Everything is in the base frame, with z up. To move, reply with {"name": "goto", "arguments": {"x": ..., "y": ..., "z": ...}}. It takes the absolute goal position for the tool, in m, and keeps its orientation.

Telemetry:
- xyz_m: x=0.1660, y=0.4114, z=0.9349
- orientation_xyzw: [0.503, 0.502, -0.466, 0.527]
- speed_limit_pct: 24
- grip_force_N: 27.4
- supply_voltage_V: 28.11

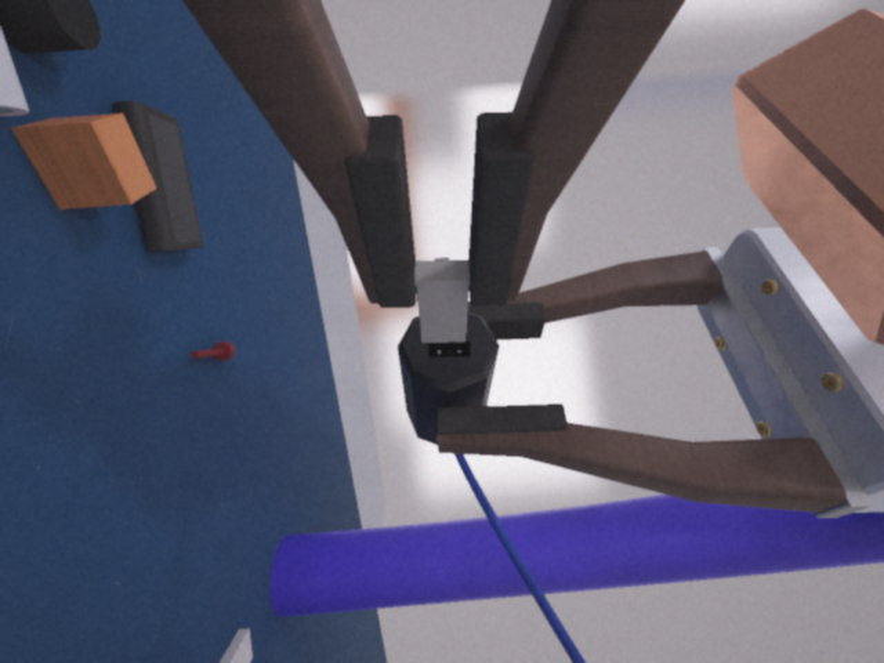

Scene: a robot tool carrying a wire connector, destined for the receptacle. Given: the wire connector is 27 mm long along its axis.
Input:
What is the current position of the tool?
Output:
x=0.1660, y=0.4114, z=0.9349
